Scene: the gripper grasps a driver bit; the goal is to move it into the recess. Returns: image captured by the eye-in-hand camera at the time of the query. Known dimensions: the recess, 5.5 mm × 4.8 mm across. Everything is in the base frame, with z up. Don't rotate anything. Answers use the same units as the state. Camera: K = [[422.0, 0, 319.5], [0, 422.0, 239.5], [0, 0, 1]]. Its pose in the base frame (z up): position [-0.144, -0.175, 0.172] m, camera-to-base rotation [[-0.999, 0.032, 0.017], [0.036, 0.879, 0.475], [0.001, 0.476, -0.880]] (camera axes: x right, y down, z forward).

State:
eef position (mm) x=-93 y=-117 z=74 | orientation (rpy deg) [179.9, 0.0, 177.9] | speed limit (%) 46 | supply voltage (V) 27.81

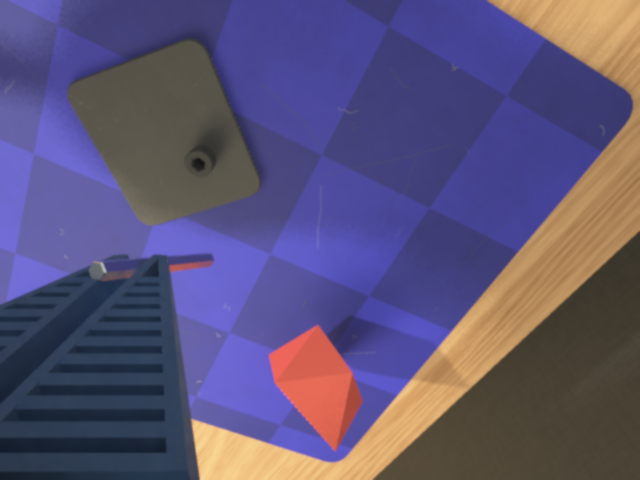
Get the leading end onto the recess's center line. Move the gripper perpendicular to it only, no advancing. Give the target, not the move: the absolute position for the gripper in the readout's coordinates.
x=-84 y=-139 z=74

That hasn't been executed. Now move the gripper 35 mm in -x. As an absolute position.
x=-128 y=-117 z=74
